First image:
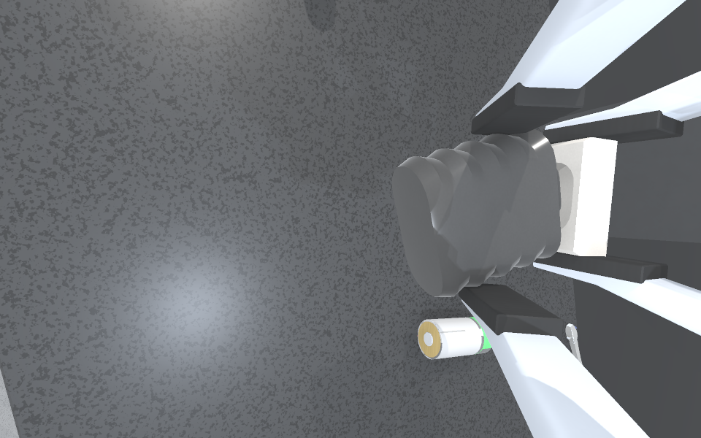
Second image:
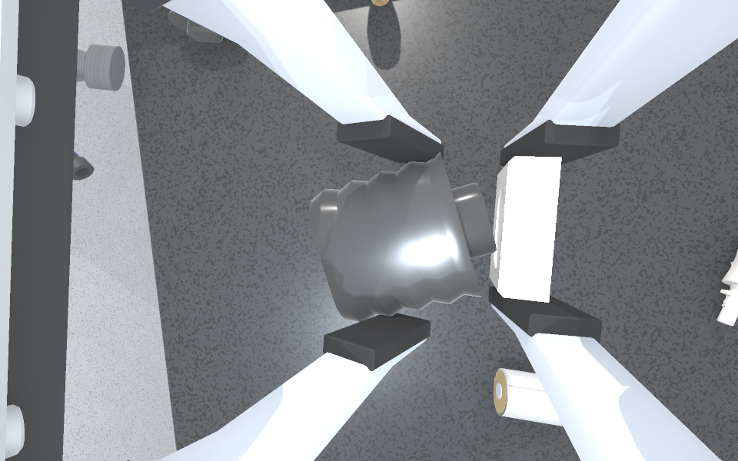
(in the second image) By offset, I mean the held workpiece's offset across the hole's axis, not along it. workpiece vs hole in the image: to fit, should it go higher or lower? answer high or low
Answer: low
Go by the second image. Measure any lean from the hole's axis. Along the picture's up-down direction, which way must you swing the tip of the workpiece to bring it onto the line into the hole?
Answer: Downward
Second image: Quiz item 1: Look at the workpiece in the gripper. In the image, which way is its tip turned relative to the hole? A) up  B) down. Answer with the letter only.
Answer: A
